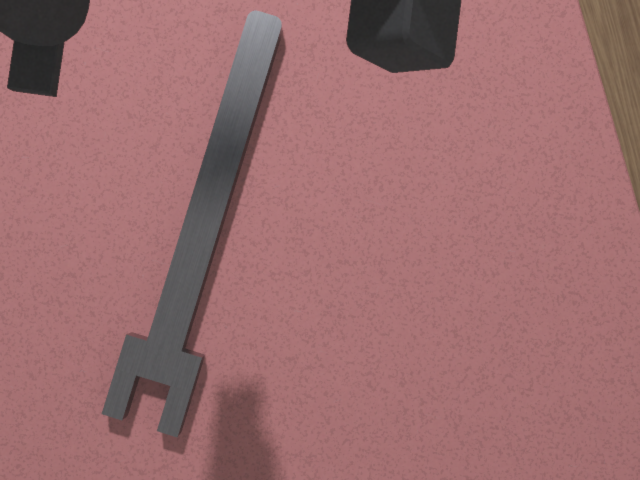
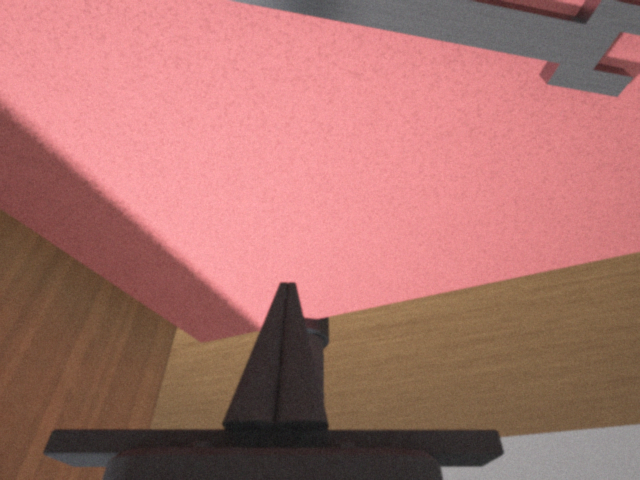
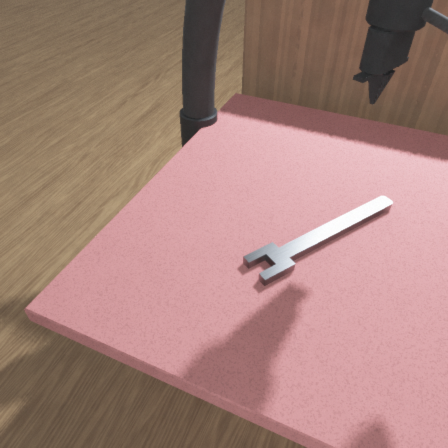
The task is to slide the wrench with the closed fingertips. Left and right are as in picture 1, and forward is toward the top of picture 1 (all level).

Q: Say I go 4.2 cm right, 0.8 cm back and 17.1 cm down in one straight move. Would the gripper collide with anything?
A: No
